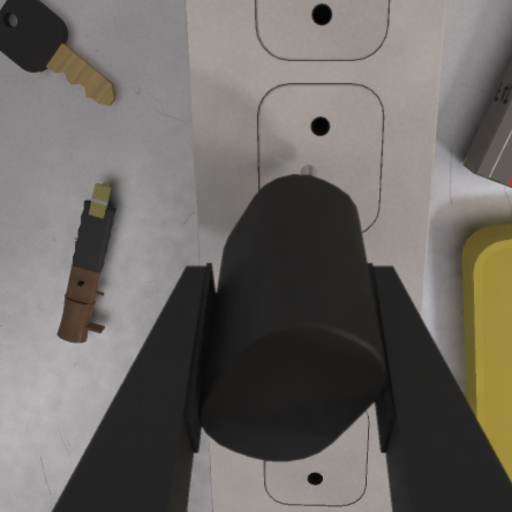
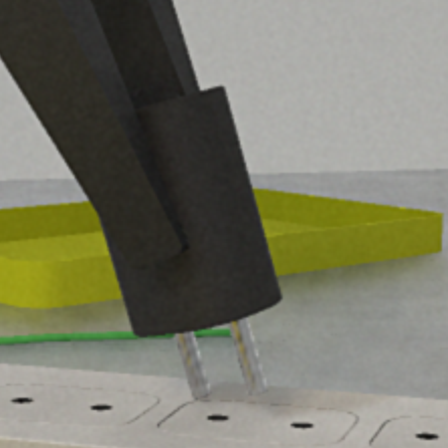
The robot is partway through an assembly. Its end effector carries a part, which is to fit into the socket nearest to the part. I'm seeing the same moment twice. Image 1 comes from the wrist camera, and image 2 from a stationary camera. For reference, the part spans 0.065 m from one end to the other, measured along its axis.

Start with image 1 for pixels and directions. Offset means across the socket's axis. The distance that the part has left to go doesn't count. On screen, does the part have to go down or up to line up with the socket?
Up
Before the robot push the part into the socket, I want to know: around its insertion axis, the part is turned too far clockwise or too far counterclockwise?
Too far clockwise
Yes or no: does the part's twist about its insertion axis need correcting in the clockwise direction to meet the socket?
No
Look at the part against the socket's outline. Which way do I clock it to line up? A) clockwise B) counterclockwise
B
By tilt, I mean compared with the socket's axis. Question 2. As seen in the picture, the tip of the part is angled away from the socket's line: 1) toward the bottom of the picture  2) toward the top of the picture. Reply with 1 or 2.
2
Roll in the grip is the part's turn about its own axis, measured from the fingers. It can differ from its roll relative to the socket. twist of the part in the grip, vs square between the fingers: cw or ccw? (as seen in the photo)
cw
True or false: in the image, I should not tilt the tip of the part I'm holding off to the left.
True
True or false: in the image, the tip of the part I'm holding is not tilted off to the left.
False
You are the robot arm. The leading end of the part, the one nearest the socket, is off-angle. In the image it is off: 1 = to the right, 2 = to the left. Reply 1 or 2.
2
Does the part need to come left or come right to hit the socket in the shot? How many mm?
Right, 7.8 mm
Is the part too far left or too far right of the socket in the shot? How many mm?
Left, 7.8 mm
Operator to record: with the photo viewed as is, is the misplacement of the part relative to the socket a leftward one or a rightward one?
Leftward
